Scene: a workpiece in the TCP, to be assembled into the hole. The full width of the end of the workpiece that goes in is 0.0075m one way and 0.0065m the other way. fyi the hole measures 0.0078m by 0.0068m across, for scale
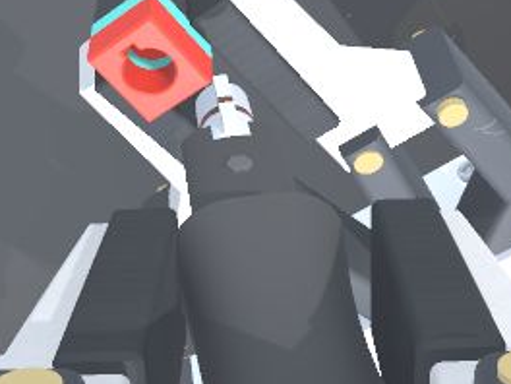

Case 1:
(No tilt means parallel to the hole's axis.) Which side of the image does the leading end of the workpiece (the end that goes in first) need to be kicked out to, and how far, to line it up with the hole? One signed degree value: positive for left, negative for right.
-5°
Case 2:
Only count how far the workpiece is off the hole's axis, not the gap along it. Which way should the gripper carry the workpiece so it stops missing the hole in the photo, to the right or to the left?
It should carry it to the left.
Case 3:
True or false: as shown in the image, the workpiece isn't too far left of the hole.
True
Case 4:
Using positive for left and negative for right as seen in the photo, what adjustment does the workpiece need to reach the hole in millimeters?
+9 mm
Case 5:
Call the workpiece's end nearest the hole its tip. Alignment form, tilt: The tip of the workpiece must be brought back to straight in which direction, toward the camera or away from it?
The tip must be brought back 4° toward the camera.
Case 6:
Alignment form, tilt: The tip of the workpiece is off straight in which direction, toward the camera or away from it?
The tip is off straight by 4° away from the camera.
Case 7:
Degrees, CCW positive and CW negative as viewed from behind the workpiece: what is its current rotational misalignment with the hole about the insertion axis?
-33°
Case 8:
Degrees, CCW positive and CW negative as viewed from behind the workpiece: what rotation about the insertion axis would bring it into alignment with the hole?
33°
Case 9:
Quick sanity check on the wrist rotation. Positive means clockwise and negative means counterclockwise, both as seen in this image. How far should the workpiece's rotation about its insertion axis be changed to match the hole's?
-33°
